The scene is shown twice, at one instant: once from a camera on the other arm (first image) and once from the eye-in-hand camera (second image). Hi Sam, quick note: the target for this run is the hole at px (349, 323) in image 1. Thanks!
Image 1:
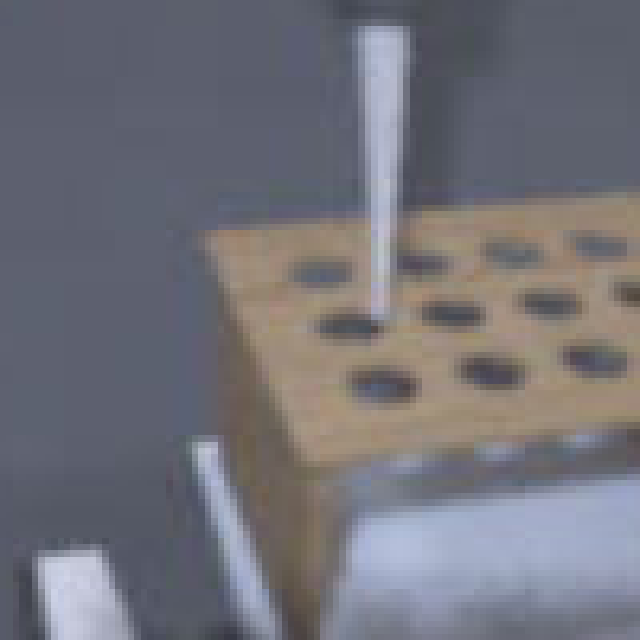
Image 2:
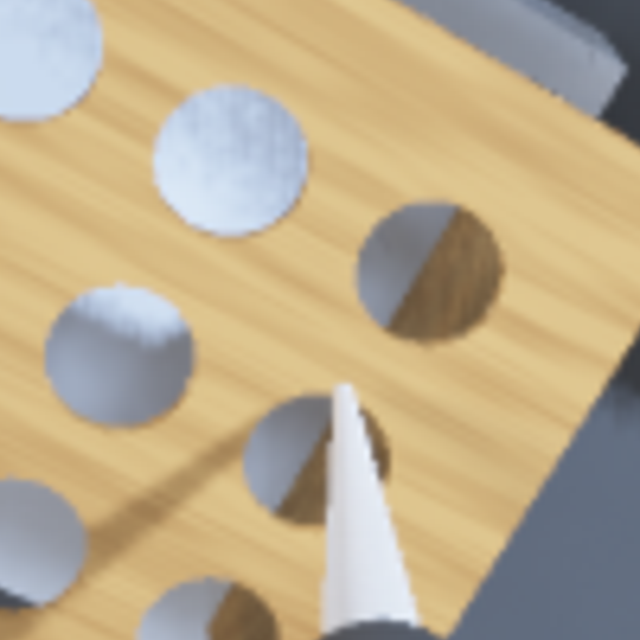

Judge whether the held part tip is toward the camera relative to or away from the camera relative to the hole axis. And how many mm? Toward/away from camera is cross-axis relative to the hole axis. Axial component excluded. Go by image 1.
5.3 mm toward
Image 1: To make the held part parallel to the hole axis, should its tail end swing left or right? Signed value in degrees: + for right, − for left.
+2
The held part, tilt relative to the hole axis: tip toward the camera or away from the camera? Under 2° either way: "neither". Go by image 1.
Toward
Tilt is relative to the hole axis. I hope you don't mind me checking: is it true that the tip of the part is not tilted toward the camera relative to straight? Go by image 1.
No
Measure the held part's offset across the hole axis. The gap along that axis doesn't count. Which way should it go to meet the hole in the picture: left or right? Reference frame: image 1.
Left
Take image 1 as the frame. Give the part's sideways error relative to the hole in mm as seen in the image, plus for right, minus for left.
+4.2 mm
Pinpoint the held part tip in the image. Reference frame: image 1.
(379, 319)
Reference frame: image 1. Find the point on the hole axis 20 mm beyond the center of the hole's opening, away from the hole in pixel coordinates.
(356, 197)
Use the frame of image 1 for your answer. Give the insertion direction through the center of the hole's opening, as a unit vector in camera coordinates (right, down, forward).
[0.05, 0.84, 0.55]
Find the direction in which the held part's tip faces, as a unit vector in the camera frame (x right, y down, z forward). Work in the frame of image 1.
[0.07, 0.90, 0.43]
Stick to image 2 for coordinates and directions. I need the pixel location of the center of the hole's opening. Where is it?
(317, 463)
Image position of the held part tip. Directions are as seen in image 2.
(343, 391)
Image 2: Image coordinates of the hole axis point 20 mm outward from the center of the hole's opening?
(350, 563)
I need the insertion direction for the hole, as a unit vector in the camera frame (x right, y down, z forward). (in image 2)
[-0.19, -0.42, 0.89]
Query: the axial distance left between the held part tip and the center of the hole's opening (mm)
4.2
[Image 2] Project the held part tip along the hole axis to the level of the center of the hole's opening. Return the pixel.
(336, 373)
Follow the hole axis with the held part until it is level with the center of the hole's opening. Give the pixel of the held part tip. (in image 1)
(378, 345)
